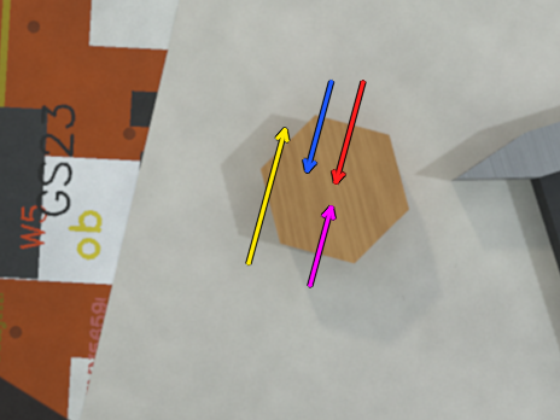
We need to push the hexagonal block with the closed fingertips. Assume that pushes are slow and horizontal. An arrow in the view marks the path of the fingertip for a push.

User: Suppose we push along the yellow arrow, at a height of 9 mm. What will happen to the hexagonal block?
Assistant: It slides, and turns clockwise by about 25° (seen from above).
